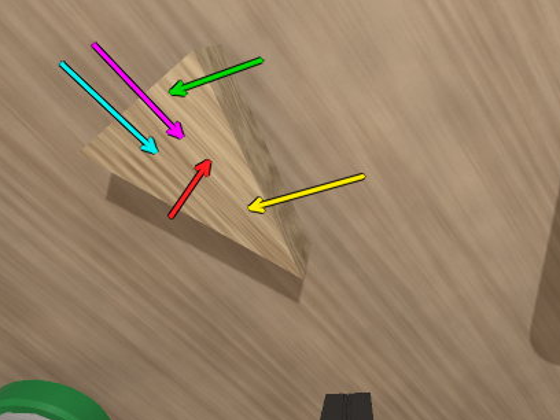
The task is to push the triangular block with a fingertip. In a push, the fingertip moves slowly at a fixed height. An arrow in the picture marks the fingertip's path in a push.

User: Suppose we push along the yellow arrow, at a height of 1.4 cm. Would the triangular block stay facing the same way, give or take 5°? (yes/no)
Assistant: no

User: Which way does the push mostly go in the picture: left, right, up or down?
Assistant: left

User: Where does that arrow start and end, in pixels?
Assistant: From [362, 176] to [250, 208]
